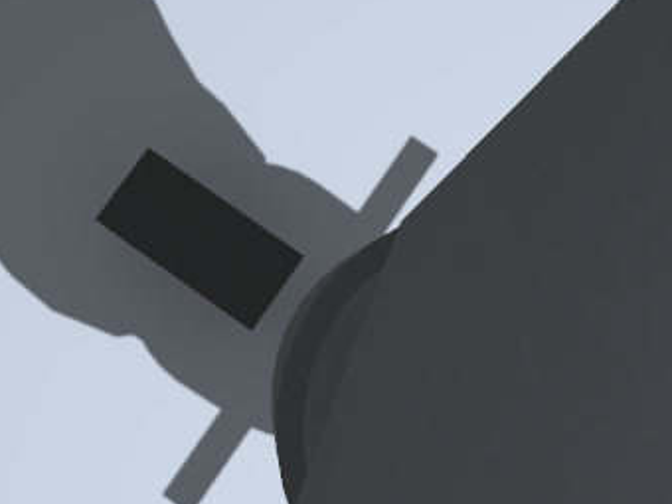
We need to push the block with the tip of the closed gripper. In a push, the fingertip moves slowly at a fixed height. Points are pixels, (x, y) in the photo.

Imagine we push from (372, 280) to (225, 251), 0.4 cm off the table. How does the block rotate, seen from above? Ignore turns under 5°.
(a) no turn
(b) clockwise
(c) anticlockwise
a
